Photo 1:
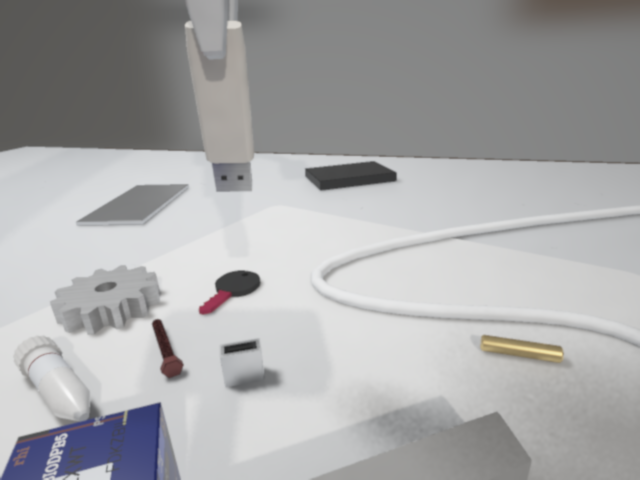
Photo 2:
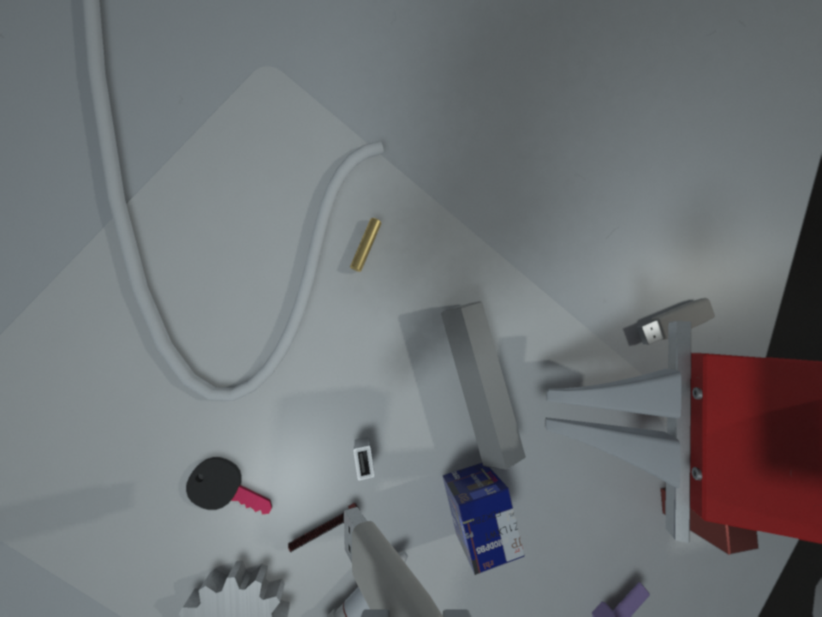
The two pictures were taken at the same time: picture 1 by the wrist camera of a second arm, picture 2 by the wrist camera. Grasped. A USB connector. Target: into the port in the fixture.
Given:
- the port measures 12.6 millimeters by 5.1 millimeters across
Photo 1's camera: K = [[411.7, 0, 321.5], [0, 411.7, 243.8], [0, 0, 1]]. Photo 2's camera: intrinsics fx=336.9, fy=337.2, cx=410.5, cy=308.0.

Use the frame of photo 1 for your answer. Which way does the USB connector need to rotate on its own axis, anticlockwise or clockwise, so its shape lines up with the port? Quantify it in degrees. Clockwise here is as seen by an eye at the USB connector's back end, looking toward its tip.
anticlockwise, 8°
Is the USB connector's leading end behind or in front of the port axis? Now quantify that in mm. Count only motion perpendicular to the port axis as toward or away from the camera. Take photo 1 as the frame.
behind, 4.0 mm
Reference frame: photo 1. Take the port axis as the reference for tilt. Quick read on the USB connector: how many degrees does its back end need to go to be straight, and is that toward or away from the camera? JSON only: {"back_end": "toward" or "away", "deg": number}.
{"back_end": "away", "deg": 19}
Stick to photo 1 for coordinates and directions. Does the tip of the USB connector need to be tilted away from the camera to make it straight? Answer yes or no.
no
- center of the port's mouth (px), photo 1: (240, 347)
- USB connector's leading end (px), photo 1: (234, 188)
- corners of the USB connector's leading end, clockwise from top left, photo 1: (217, 184), (252, 184), (252, 191), (215, 192)
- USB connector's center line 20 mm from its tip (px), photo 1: (227, 134)
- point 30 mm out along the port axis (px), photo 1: (230, 279)
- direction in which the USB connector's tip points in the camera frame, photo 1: [-0.04, 0.73, 0.68]
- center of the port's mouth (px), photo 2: (363, 463)
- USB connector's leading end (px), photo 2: (350, 528)
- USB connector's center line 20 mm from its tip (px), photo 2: (373, 564)
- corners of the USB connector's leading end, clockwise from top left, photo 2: (344, 510), (357, 506), (357, 545), (344, 549)
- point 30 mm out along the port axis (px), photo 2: (364, 492)
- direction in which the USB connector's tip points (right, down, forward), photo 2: [-0.46, 0.09, 0.88]
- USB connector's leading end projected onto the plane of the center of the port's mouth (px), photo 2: (354, 454)
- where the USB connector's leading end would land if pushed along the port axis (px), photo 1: (253, 338)
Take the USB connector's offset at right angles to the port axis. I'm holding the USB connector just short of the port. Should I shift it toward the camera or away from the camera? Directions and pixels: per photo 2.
I should shift it away from the camera.
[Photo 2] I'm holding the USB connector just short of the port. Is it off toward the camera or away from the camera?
It's off toward the camera.
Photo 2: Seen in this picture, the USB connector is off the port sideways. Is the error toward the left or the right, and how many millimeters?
Toward the left, 4.9 mm
